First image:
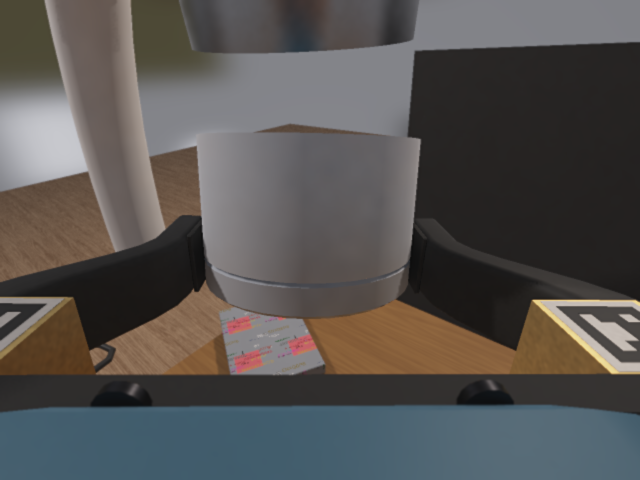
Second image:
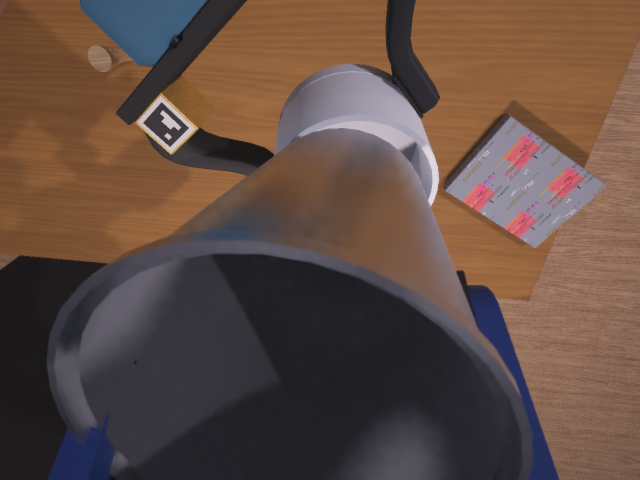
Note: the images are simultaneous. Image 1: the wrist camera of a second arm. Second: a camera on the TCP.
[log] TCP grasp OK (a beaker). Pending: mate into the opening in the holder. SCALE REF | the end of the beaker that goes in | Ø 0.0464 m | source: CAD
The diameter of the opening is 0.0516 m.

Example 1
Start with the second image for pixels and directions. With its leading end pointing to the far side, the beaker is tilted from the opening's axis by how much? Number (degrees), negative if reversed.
18
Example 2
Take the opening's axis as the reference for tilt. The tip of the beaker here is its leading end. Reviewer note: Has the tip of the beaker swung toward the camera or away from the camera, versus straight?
The tip has swung 18° away from the camera.
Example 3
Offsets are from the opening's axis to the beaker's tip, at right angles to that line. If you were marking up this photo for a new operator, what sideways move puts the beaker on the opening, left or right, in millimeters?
Right, 4.4 mm
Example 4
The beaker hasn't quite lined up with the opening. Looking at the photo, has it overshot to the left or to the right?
It has overshot to the left.
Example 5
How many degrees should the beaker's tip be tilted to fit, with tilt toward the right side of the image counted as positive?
-8°
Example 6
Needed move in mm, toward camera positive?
-9.1 mm
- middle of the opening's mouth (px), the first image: (309, 138)
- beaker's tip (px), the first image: (303, 41)
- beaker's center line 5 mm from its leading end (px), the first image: (301, 13)
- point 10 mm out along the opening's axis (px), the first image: (310, 97)
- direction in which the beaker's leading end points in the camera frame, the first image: [0.04, 0.83, 0.55]
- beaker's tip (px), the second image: (340, 212)
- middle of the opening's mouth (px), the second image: (353, 192)
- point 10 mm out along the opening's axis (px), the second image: (355, 212)
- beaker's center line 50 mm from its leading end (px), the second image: (305, 334)
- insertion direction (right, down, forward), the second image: [0.00, -0.71, 0.70]
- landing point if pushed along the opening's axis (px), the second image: (338, 171)
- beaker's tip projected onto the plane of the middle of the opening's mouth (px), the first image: (302, 136)
